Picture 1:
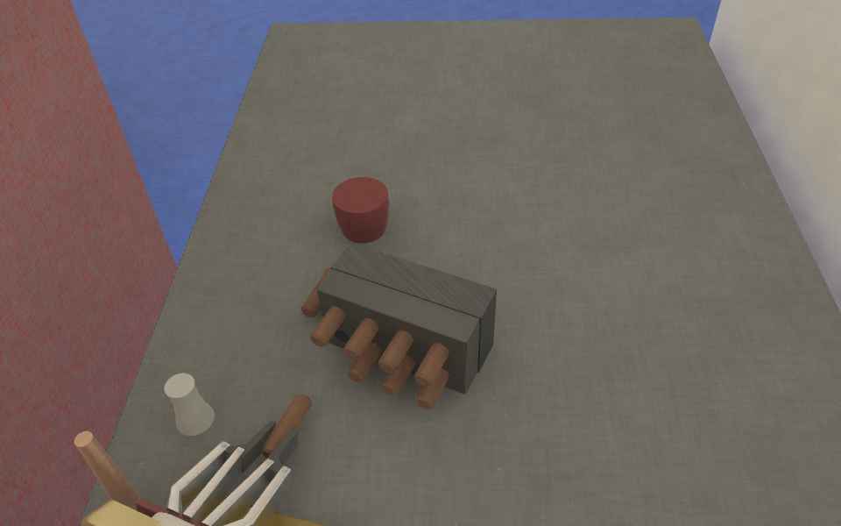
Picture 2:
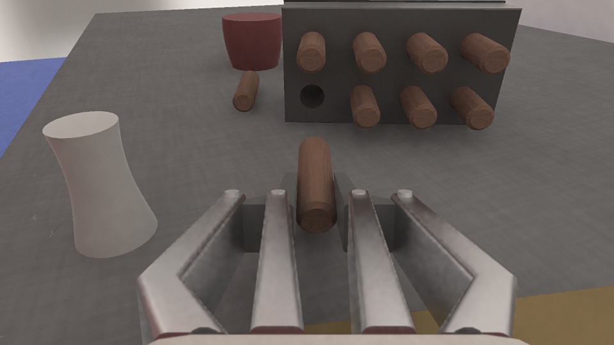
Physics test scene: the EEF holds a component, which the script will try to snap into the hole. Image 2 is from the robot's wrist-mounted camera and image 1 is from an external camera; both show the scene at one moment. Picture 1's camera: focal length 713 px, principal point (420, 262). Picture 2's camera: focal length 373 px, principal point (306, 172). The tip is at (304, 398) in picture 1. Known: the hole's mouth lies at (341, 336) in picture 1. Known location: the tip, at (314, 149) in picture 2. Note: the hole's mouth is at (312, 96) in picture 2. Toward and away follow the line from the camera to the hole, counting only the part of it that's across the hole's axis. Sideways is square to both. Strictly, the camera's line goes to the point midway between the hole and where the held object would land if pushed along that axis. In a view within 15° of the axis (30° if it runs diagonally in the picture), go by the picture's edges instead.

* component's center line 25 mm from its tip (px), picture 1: (289, 422)
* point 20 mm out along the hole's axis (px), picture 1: (330, 352)
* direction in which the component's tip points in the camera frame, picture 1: [0.40, -0.67, 0.62]
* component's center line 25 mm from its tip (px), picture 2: (315, 174)
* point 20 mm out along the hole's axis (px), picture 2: (311, 107)
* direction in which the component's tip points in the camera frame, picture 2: [0.00, -0.53, 0.85]
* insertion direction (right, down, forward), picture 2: [0.04, -0.51, 0.86]
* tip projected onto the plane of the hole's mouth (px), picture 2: (316, 102)
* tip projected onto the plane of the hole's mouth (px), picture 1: (345, 340)
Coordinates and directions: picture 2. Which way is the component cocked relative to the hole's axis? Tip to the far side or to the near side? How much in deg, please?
1° to the near side
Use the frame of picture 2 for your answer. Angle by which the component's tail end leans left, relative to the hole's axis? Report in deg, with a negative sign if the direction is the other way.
-2
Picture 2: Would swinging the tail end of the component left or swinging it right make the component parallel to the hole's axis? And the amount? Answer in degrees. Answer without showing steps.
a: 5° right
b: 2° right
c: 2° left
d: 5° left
c
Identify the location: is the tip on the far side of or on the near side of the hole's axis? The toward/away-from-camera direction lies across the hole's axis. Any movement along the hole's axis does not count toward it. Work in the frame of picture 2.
far side
